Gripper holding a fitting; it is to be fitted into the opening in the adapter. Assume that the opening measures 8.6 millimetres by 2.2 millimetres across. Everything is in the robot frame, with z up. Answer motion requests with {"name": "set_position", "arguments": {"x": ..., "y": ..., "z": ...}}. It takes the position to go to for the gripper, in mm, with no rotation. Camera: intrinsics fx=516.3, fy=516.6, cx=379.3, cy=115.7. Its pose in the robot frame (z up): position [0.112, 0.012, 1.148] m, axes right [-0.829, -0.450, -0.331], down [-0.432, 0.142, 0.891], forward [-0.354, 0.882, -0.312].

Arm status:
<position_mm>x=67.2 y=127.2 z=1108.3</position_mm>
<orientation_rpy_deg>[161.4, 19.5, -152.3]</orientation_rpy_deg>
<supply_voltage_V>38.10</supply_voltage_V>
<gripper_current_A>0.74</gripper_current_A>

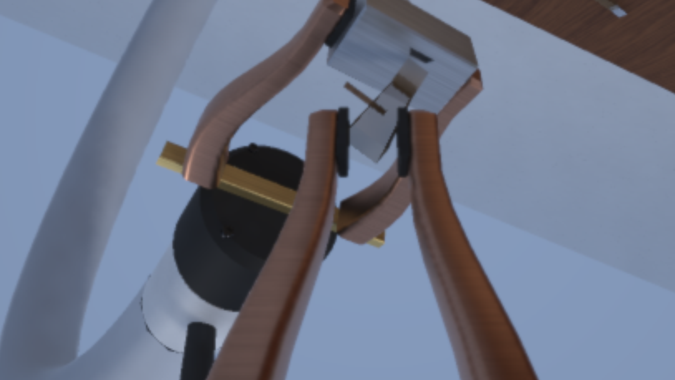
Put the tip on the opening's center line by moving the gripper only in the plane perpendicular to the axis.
{"name": "set_position", "arguments": {"x": 67.3, "y": 125.7, "z": 1107.1}}
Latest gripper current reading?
0.74 A
